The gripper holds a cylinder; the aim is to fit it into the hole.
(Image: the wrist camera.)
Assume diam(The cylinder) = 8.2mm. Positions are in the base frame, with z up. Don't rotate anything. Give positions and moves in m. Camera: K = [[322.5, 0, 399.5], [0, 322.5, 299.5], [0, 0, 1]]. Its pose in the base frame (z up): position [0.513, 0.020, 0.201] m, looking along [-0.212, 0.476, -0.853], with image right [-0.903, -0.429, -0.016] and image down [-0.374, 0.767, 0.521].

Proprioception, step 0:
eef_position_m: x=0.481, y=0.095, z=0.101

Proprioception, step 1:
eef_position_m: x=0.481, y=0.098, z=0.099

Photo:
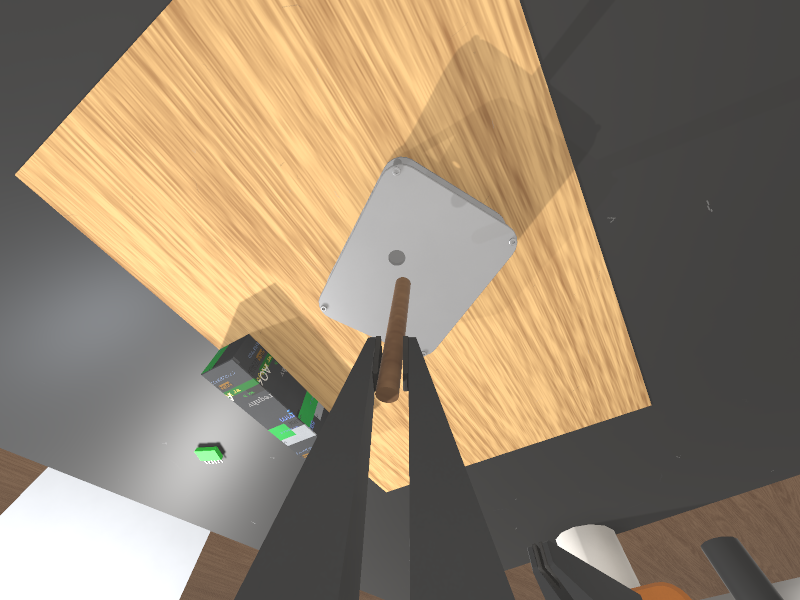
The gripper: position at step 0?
x=0.481, y=0.095, z=0.101

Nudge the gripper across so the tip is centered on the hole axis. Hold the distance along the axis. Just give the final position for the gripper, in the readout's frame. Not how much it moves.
x=0.487, y=0.095, z=0.099
